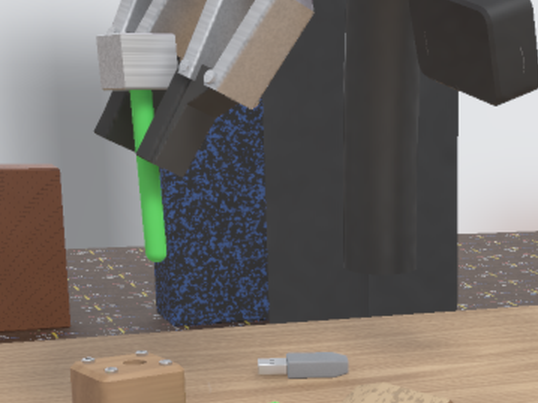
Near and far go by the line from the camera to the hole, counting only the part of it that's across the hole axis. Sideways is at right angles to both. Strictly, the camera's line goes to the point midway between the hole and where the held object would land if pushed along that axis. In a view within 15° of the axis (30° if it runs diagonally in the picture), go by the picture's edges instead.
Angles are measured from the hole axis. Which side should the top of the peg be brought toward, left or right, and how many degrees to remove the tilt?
Right, 2°
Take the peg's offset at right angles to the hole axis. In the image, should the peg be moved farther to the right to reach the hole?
No
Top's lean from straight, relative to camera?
4° away from the camera.
